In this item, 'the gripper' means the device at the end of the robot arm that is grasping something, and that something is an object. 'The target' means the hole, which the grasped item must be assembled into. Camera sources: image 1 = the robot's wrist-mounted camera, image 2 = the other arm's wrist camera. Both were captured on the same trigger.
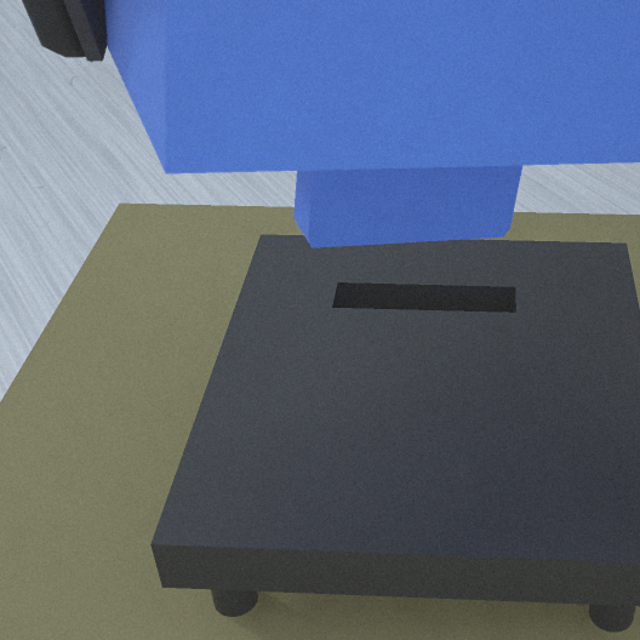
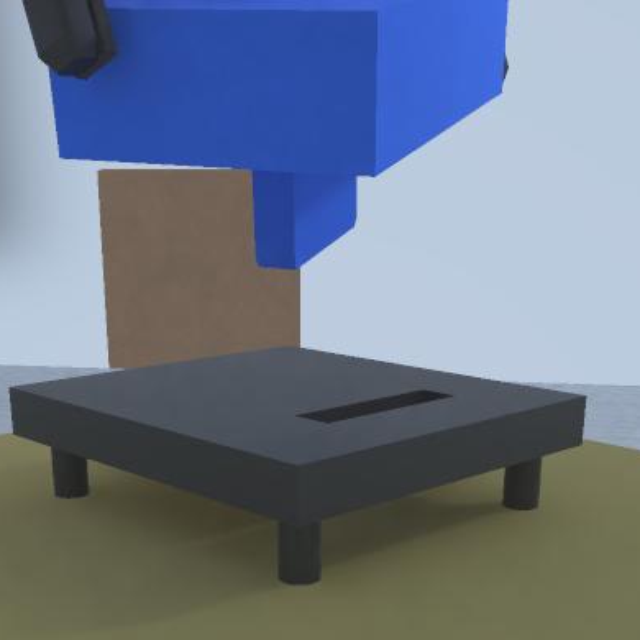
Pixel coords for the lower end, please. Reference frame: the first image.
(403, 232)

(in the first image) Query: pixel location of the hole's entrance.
(425, 297)

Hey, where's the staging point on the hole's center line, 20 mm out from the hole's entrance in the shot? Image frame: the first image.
(423, 162)

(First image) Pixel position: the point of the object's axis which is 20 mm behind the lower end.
(428, 50)

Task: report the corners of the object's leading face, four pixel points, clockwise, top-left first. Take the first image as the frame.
(298, 226), (484, 217), (503, 237), (312, 248)

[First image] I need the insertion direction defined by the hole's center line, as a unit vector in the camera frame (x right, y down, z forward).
[0.00, 0.79, 0.62]

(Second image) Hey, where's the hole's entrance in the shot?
(378, 405)

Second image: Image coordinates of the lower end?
(309, 245)

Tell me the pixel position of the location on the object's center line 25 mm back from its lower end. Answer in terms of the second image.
(305, 37)

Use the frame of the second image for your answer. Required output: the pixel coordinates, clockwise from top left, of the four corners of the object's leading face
(258, 266), (320, 224), (354, 226), (296, 270)

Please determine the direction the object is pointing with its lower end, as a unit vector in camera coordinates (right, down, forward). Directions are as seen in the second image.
[0.02, 0.85, 0.52]

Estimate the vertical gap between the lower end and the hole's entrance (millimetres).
19 mm

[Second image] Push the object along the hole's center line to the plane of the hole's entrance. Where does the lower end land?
(308, 388)

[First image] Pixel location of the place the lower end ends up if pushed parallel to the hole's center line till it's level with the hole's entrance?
(406, 365)

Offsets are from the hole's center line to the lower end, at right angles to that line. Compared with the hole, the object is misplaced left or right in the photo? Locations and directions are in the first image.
Left

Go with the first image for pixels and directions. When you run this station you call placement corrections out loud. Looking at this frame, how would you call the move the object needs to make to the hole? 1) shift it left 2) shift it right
2

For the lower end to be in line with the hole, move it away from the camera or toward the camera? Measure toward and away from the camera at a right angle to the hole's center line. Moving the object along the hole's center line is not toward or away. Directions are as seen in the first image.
away

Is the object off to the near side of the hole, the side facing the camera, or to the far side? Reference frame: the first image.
near

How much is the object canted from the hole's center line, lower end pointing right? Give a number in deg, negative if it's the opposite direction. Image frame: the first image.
-8

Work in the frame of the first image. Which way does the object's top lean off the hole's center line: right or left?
right

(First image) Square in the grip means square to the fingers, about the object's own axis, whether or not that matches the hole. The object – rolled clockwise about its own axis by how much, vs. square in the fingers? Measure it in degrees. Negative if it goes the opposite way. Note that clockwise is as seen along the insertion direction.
-23

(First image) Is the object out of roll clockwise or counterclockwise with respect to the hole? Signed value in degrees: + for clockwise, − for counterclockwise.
-25

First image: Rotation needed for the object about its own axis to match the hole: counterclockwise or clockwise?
clockwise

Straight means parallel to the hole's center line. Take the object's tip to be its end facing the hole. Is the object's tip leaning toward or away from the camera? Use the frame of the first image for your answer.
It's leaning toward the camera.

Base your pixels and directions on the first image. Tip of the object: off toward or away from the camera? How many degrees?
Toward, 6°
